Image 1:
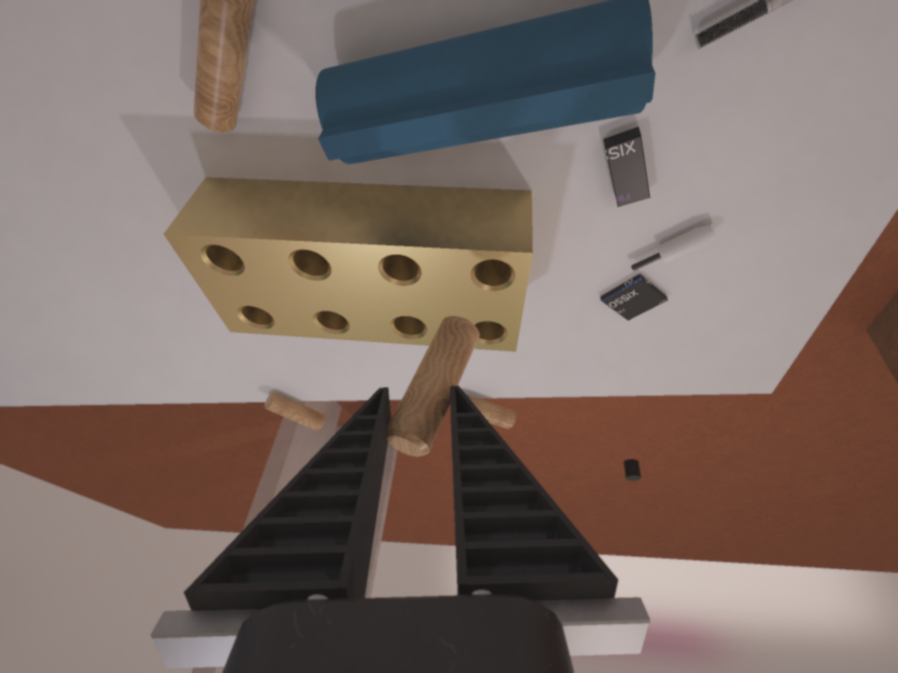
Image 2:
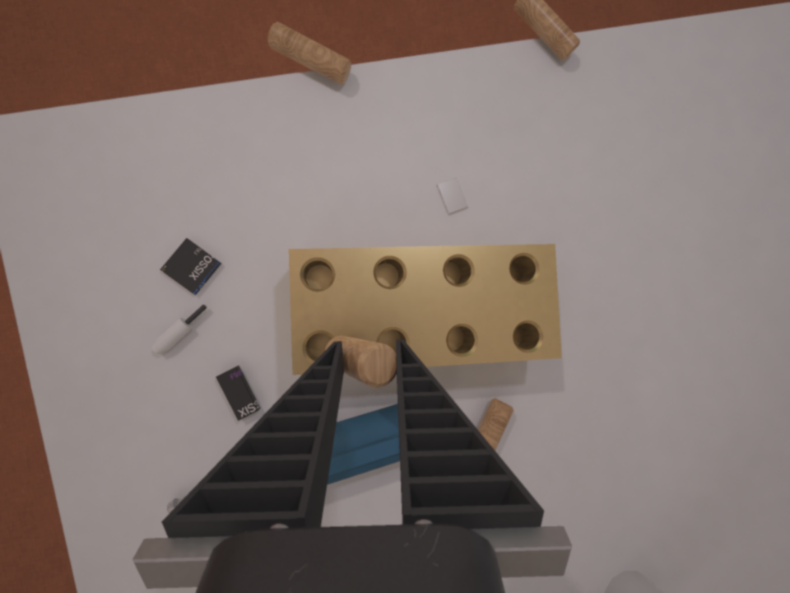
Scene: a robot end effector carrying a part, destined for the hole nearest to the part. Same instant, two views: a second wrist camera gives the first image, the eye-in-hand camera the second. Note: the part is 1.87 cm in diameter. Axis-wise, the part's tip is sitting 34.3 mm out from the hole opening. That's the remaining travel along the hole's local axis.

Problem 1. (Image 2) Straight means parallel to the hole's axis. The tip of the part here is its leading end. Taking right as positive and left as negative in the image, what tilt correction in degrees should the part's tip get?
15°

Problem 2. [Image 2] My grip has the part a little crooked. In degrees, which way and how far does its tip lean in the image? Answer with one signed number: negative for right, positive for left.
15°
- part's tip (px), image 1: (461, 327)
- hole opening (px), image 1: (492, 275)
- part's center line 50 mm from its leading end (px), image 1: (417, 418)
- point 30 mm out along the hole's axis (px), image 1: (490, 321)
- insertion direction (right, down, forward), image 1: [0.10, -0.79, 0.60]
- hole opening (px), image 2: (320, 347)
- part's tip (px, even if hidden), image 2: (340, 352)
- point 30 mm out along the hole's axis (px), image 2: (317, 352)
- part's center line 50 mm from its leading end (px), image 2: (370, 362)
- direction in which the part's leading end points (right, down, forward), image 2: [-0.39, 0.04, 0.92]
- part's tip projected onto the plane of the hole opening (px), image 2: (340, 346)
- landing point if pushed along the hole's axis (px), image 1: (467, 274)

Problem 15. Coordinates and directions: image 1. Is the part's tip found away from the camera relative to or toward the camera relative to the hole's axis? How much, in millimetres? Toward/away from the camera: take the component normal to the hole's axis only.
0 mm
